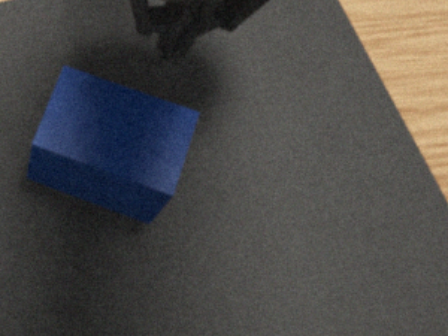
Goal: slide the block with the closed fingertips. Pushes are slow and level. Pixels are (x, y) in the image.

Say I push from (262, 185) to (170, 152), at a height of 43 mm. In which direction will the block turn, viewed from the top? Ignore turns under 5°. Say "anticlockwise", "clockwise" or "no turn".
no turn
